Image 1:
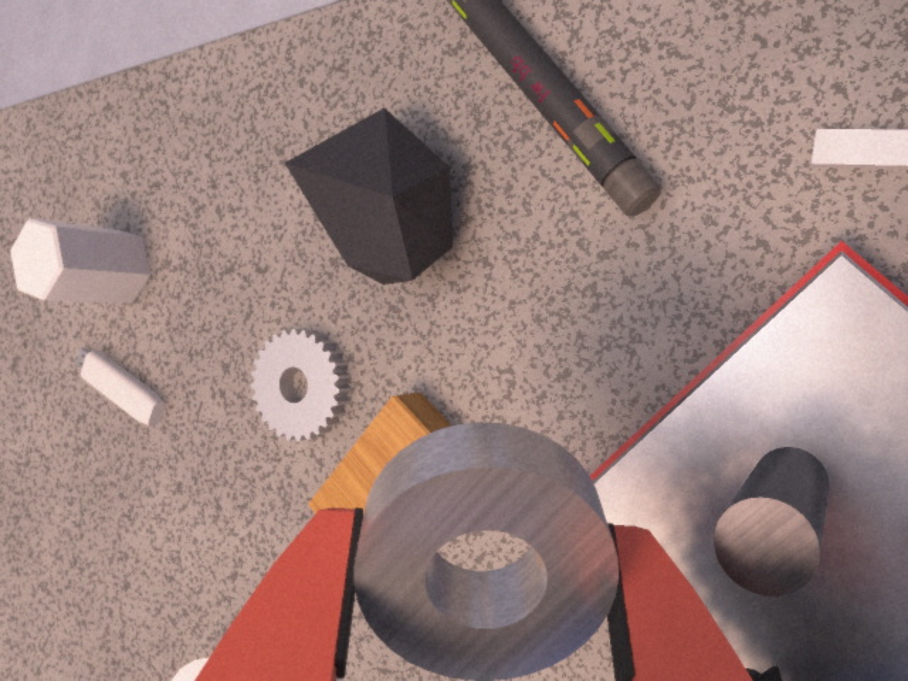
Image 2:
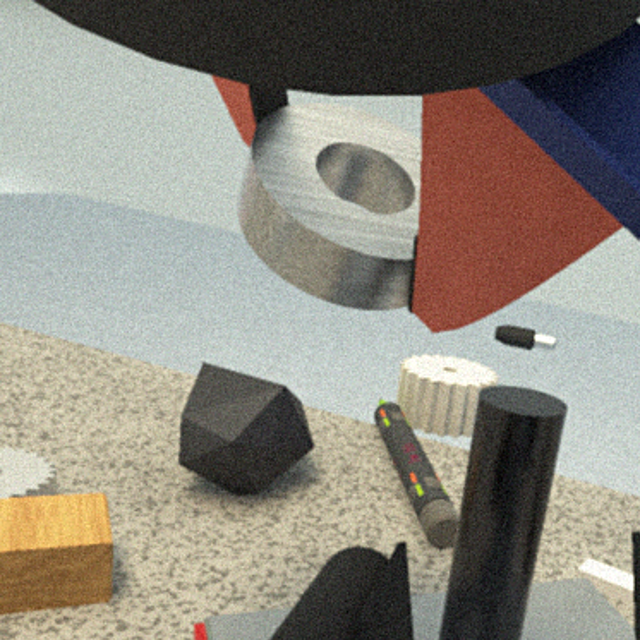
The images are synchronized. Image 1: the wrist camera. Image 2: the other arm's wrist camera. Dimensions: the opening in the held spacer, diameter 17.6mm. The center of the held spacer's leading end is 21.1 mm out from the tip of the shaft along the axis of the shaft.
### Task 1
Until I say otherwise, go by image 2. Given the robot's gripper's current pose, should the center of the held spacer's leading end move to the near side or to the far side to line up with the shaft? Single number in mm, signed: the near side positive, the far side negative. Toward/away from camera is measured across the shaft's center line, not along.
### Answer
19.3
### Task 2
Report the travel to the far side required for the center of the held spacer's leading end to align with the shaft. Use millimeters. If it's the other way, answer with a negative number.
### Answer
-19.3
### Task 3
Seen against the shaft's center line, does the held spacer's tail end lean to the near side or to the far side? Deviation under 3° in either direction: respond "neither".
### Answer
near side
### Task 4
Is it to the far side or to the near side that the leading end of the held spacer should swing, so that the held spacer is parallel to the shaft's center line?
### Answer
near side
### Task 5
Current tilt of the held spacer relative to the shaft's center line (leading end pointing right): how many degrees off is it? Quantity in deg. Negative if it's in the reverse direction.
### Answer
-15
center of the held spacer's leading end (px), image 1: (482, 526)
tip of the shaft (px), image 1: (765, 546)
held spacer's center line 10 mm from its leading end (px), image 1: (485, 567)
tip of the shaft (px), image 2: (523, 400)
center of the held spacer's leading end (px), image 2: (346, 232)
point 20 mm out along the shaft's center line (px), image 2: (544, 287)
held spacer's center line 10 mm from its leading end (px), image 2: (362, 190)
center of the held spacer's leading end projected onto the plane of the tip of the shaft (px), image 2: (334, 342)
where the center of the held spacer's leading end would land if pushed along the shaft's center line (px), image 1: (532, 499)
